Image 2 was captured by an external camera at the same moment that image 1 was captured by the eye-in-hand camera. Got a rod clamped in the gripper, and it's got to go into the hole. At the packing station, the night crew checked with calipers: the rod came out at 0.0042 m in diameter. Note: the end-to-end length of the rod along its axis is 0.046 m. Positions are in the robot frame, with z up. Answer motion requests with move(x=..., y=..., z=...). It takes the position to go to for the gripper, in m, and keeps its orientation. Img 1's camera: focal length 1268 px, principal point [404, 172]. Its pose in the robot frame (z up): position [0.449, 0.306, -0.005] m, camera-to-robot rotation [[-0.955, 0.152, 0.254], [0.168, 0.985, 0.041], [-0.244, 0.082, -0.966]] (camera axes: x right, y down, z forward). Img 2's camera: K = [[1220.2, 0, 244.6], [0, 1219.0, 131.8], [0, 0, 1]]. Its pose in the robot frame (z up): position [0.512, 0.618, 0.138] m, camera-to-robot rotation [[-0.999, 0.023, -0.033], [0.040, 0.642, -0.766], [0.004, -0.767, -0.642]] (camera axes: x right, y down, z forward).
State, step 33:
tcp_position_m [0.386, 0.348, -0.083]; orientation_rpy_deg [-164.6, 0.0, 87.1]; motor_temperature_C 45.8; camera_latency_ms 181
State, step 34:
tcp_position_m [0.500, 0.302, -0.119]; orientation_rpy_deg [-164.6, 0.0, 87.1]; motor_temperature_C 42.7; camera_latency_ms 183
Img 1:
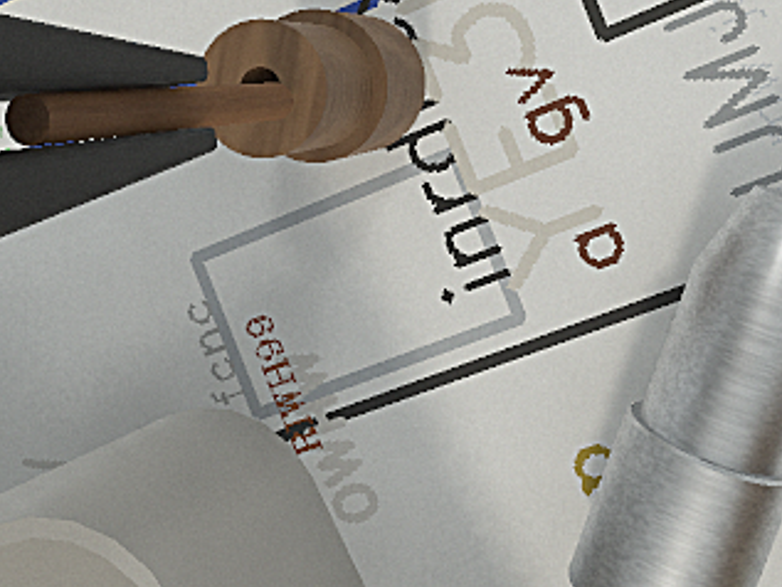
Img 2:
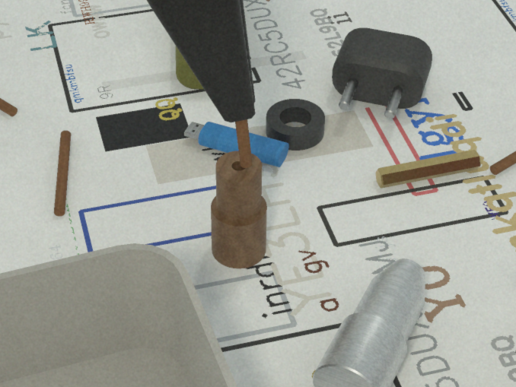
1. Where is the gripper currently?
[0.500, 0.302, -0.119]

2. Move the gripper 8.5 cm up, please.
move(x=0.500, y=0.302, z=-0.034)

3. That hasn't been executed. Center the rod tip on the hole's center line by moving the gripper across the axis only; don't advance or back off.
move(x=0.502, y=0.300, z=-0.119)

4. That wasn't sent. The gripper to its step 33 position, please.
move(x=0.386, y=0.348, z=-0.083)
